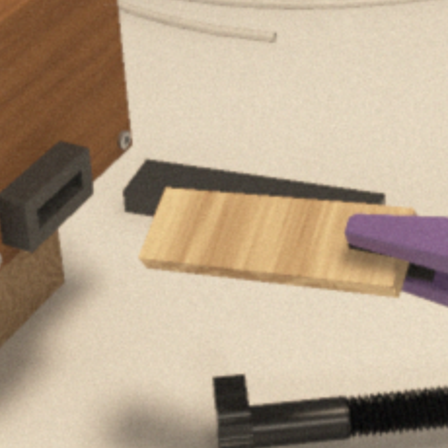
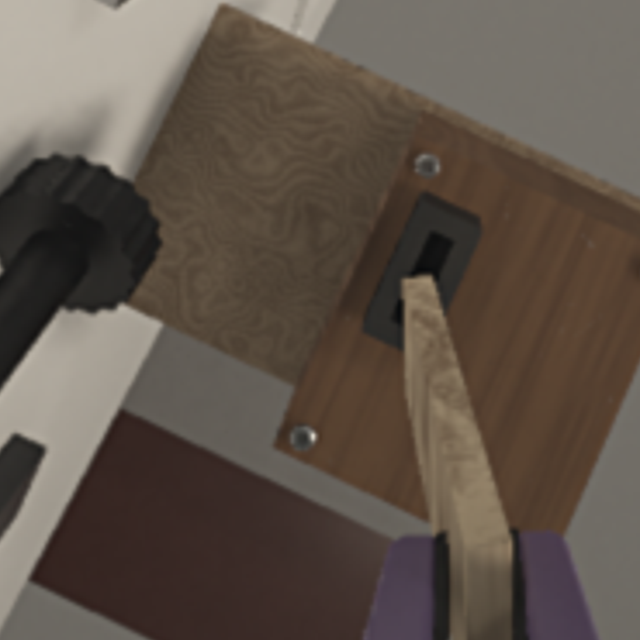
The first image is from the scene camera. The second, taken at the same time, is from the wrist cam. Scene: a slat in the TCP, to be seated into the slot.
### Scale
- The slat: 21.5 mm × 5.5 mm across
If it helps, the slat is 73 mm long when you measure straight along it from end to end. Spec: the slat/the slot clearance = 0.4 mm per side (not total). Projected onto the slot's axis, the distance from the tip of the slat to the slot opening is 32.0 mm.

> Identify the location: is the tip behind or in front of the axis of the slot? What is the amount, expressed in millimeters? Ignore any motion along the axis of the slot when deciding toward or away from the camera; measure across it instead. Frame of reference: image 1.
0.9 mm in front
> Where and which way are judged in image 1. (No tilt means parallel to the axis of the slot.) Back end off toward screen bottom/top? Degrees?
Toward screen top, 8°
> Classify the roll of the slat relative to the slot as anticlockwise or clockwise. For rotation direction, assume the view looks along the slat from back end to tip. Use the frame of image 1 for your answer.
Anticlockwise
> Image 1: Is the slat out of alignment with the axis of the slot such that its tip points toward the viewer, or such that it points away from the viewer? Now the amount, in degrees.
6 degrees away
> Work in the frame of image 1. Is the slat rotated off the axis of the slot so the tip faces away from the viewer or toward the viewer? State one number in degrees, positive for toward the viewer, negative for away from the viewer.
-6
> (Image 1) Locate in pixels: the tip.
(156, 227)
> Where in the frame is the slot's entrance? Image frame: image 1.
(60, 198)
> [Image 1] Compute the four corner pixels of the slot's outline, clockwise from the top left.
(36, 210), (81, 169), (83, 188), (39, 229)
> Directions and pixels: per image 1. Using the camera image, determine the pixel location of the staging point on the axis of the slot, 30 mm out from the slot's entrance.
(151, 223)
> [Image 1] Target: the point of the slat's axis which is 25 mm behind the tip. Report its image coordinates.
(235, 235)
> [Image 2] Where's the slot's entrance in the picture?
(422, 280)
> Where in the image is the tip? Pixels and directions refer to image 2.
(418, 332)
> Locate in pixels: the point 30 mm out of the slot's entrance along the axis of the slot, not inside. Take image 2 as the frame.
(416, 334)
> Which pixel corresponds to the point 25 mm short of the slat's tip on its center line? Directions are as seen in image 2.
(435, 404)
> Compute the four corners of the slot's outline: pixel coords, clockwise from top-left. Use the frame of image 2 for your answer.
(430, 229), (455, 241), (413, 332), (389, 320)
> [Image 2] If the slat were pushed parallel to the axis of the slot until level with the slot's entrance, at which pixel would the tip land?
(424, 275)
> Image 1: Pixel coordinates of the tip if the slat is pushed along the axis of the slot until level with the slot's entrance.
(58, 201)
